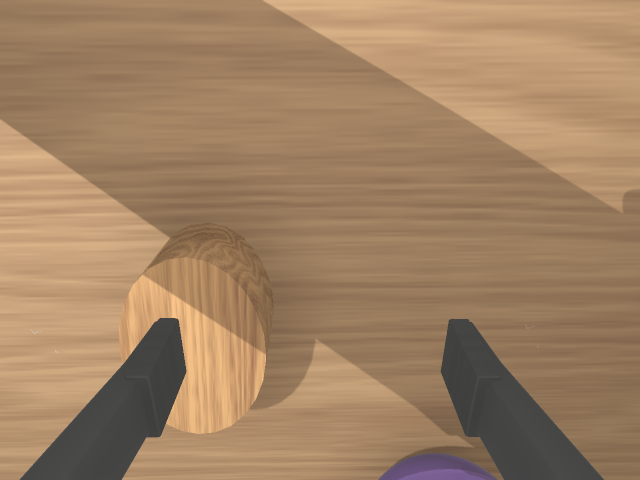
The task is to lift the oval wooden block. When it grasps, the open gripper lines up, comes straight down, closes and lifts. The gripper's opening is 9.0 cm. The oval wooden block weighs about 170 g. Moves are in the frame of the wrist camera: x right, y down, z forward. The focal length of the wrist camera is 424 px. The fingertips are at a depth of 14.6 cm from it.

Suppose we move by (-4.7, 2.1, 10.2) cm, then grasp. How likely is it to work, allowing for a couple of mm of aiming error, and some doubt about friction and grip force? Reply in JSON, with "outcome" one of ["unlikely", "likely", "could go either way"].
{"outcome": "unlikely"}
